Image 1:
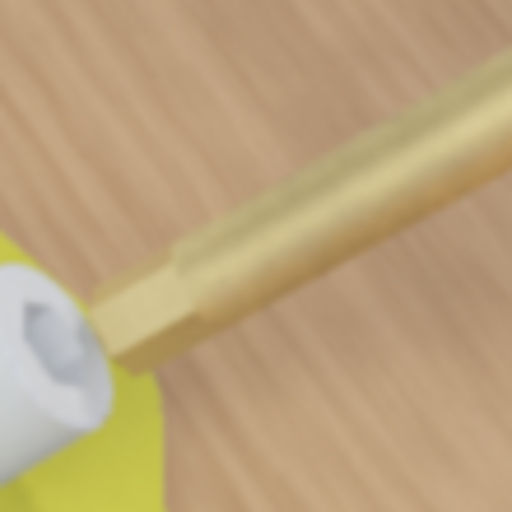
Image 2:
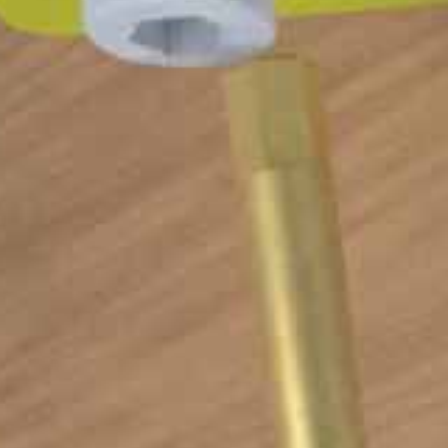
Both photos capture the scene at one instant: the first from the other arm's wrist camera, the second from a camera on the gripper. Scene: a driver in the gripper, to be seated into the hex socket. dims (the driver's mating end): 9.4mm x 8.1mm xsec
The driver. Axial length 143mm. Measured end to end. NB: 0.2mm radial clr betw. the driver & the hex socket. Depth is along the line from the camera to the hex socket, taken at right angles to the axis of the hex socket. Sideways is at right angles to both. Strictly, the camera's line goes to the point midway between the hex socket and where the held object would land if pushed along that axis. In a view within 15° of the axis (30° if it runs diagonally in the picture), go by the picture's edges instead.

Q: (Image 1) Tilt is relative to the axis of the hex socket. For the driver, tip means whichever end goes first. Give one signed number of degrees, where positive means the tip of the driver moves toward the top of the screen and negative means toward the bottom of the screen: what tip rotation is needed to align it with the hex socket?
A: -3
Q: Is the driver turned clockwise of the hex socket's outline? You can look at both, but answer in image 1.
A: Yes.
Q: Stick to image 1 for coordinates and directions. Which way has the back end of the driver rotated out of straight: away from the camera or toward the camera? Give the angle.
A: Away from the camera, 7°
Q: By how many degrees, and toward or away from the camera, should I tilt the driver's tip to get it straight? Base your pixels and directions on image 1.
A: 7 degrees, away from the camera.
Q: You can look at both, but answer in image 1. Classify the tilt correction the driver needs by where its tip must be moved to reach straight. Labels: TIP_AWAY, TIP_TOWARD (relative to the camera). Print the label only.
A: TIP_AWAY
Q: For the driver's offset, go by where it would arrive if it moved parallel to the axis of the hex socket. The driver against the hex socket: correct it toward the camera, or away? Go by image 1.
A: toward the camera
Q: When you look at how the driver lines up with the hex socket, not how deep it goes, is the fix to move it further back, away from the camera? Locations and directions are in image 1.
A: No
